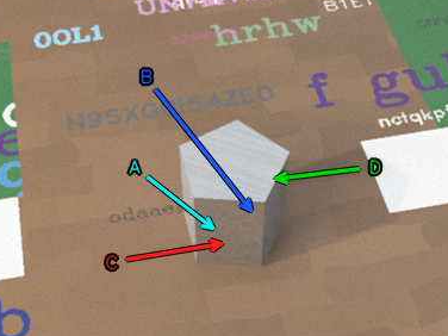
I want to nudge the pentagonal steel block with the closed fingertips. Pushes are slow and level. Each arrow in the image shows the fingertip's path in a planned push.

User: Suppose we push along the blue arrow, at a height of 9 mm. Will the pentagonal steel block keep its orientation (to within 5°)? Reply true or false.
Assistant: false
